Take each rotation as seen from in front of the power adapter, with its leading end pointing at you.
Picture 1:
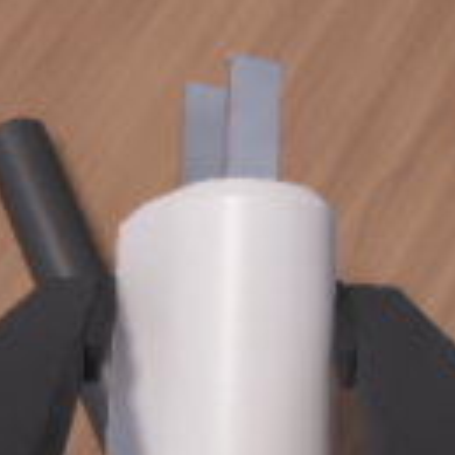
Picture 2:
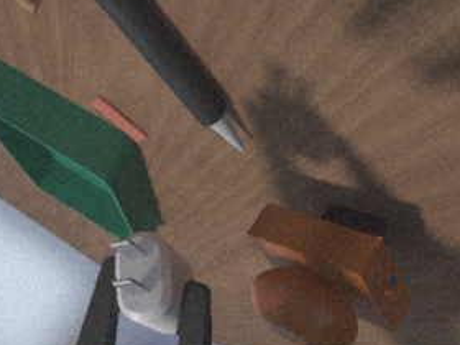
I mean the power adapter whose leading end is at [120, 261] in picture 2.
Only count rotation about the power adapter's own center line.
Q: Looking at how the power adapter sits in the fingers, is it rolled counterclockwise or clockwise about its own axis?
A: Counterclockwise
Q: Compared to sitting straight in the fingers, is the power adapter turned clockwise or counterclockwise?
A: Counterclockwise
